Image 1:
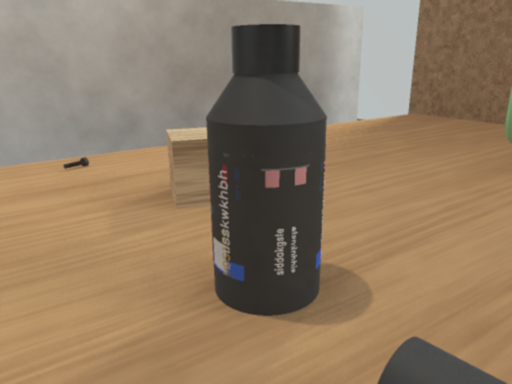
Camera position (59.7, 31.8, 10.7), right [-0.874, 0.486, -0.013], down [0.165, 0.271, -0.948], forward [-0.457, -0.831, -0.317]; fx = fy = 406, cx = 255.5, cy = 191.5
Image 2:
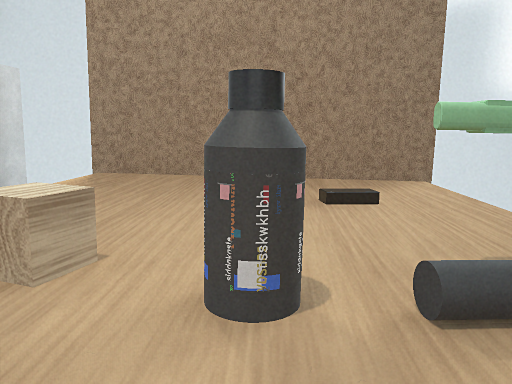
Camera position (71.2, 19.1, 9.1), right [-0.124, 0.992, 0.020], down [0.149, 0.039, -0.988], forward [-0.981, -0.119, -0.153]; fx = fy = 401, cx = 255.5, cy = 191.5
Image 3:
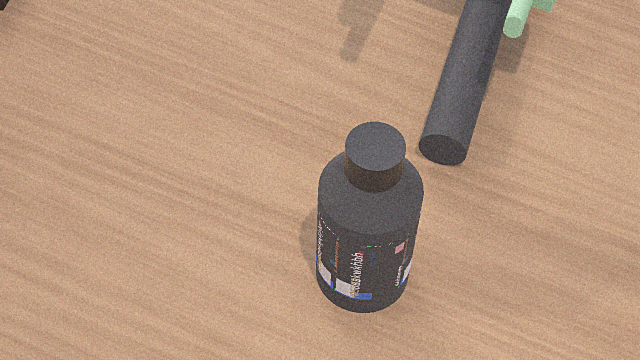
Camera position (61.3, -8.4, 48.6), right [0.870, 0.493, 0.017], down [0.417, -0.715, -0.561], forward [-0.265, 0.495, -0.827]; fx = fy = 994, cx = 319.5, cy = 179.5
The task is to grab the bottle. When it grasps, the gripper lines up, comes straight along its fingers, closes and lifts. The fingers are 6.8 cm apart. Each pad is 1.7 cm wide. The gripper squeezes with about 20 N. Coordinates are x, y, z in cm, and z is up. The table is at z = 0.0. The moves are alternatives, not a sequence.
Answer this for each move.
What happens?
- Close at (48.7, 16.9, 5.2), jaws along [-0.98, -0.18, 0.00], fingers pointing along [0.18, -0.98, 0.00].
A finger hits the bottle on the way in.
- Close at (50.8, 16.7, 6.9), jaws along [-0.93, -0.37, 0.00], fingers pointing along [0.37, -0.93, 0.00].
It's held firmly, and lifts cleanly.
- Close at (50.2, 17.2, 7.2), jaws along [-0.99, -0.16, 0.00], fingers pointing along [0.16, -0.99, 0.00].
It's held firmly, and lifts cleanly.
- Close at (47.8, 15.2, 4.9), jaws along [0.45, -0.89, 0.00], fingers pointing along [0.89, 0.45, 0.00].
The fingers miss it, and close on air.
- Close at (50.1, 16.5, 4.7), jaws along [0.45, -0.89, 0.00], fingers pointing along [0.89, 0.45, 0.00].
It's held firmly, and lifts cleanly.
